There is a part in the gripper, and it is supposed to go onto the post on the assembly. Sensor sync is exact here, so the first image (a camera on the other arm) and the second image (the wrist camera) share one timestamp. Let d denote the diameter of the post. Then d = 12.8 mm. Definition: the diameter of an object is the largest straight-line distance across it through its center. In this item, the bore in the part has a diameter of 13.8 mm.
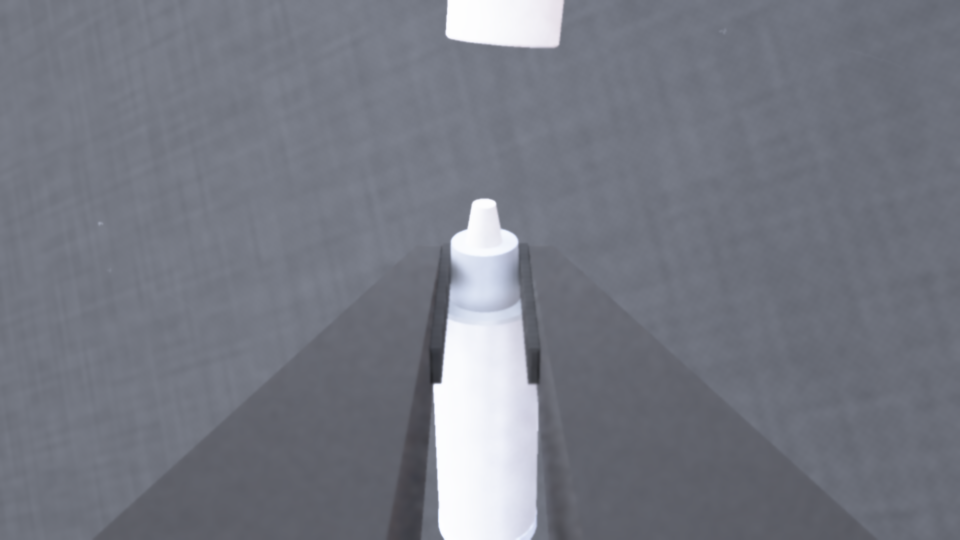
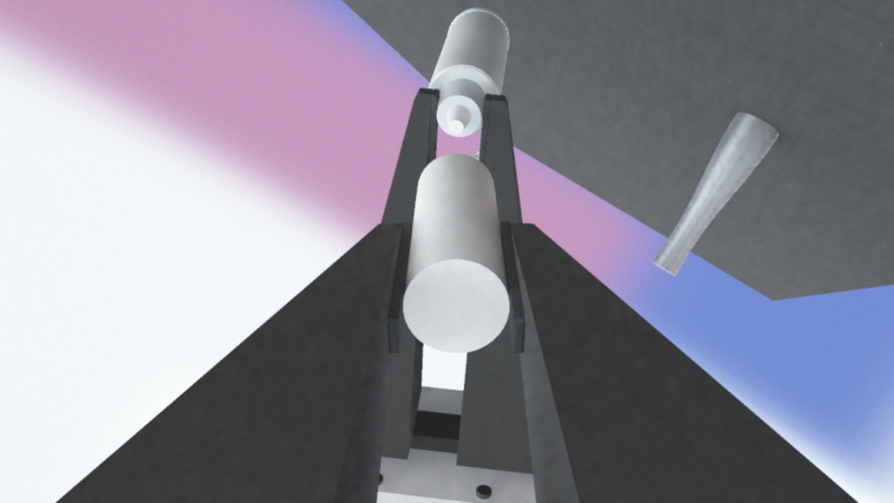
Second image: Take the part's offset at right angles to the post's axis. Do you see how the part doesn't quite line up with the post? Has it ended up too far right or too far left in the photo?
It's ended up too far right.
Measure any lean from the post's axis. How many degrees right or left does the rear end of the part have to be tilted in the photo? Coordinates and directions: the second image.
4° left.
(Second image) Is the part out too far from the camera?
Yes
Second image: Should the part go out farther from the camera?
No
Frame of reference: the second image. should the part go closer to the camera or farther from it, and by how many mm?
closer to the camera, 2.1 mm
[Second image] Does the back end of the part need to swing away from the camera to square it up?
Yes
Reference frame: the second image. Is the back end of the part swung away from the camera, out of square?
No
